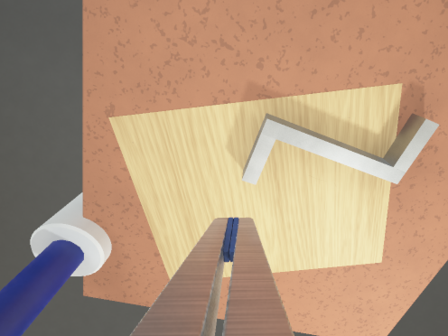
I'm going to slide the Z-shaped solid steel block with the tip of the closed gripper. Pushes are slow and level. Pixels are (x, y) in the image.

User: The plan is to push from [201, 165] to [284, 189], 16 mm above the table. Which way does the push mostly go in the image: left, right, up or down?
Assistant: right

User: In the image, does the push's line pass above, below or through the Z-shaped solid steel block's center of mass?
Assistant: Below it

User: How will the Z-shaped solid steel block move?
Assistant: It slides, and turns counterclockwise by about 15° (seen from above).
